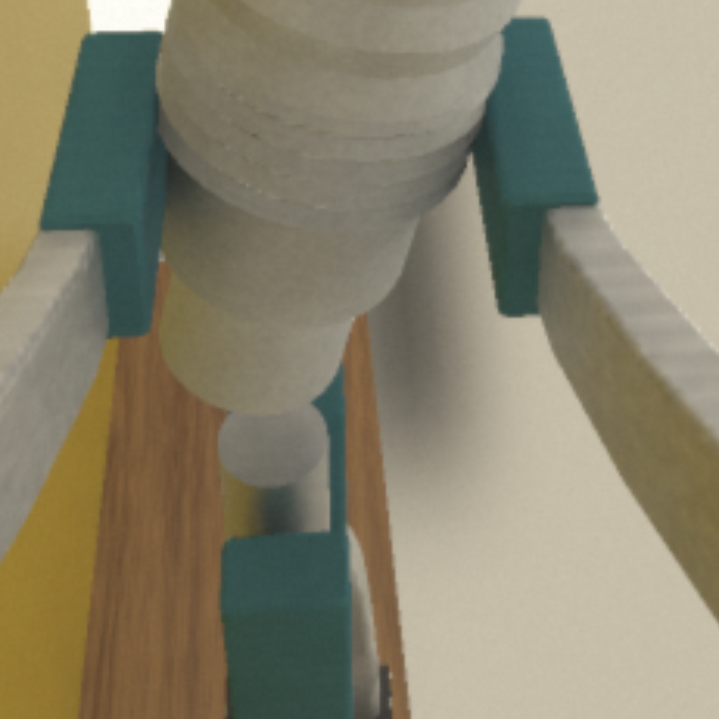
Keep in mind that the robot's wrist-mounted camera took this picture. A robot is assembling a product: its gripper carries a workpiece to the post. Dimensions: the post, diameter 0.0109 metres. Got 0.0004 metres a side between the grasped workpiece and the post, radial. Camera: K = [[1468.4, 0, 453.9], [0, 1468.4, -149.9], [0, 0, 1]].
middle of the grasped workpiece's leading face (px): (251, 339)
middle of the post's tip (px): (272, 438)
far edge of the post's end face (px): (269, 393)
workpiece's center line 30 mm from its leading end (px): (316, 104)
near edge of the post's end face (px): (275, 486)
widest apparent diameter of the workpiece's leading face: 183 px
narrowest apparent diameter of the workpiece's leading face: 145 px
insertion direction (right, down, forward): [-0.03, 0.85, 0.52]
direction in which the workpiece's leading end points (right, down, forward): [-0.25, 0.84, 0.48]
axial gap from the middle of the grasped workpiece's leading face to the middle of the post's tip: 11.8 mm
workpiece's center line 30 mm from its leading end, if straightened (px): (235, 102)
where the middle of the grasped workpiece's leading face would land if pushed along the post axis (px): (256, 419)
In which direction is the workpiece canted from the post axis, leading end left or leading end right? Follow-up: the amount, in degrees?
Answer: left, 13°
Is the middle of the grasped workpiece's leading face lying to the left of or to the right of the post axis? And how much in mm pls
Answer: left, 1.5 mm
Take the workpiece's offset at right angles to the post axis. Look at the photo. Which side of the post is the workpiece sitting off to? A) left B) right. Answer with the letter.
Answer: A
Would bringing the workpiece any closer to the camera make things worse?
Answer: No
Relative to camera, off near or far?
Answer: Far
